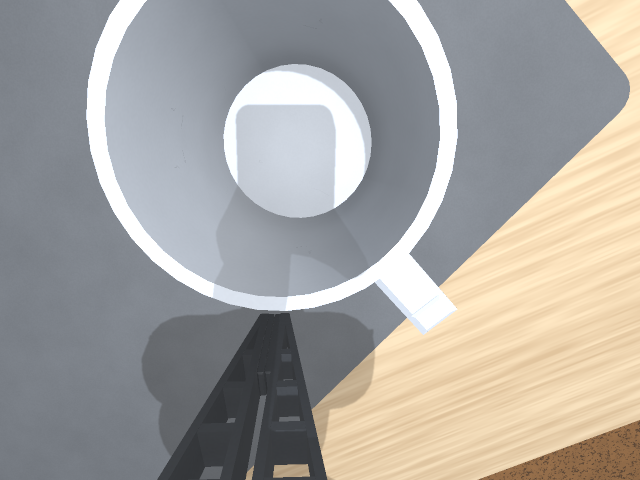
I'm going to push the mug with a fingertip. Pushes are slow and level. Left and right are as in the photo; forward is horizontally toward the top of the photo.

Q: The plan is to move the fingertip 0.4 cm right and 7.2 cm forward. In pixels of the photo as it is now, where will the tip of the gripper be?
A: (280, 130)

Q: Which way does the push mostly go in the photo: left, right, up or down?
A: up

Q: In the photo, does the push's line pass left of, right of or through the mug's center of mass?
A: Left of it

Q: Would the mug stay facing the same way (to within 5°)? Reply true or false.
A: false

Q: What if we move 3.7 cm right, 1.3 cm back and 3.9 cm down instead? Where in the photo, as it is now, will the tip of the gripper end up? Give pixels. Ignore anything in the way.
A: (357, 307)

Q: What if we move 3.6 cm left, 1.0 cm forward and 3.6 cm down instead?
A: (209, 268)
